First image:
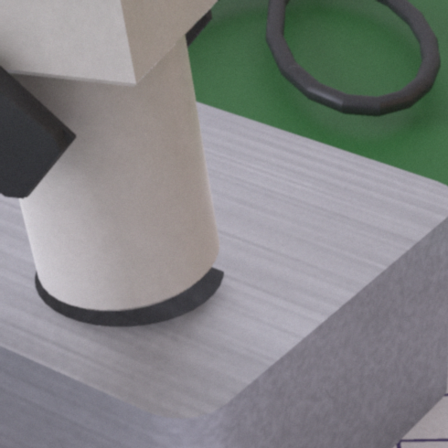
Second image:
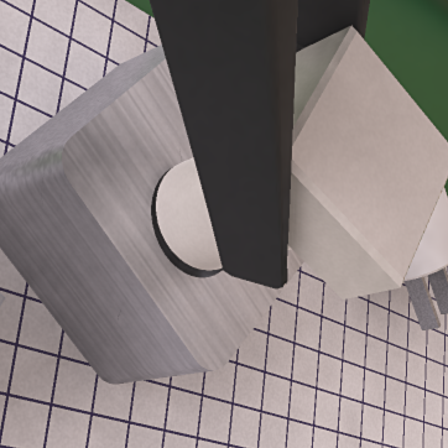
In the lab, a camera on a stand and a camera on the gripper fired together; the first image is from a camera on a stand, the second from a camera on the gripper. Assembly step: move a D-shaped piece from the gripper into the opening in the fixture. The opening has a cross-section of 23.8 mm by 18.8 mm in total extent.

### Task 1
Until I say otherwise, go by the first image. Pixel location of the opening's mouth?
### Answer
x=130, y=272
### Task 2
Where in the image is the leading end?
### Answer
x=130, y=260
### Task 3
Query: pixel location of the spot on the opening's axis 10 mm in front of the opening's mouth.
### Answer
x=124, y=204
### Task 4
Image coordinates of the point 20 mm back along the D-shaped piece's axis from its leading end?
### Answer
x=101, y=122
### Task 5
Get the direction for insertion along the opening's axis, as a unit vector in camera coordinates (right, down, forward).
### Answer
[-0.02, 0.83, 0.55]
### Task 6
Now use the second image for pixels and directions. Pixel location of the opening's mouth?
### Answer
x=196, y=220
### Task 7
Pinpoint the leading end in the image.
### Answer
x=201, y=215
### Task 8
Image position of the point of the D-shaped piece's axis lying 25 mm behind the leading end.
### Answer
x=280, y=188
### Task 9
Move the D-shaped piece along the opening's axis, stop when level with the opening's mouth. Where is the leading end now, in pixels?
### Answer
x=196, y=217
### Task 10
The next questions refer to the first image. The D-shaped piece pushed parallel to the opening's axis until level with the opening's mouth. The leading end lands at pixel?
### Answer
x=130, y=269
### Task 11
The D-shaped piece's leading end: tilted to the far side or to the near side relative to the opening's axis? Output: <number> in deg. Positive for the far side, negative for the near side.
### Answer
1
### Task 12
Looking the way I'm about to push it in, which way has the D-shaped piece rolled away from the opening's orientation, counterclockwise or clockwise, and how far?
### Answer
Counterclockwise, 12°.
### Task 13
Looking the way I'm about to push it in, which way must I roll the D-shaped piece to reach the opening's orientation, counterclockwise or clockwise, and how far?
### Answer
Clockwise, 12°.
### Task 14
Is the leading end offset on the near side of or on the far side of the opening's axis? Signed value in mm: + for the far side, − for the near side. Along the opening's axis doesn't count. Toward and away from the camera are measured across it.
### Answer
1
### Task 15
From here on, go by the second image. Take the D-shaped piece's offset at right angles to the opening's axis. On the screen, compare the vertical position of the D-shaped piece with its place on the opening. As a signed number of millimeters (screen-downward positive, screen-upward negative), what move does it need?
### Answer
+1 mm
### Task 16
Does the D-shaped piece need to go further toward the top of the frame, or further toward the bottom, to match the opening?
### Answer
Further toward the bottom
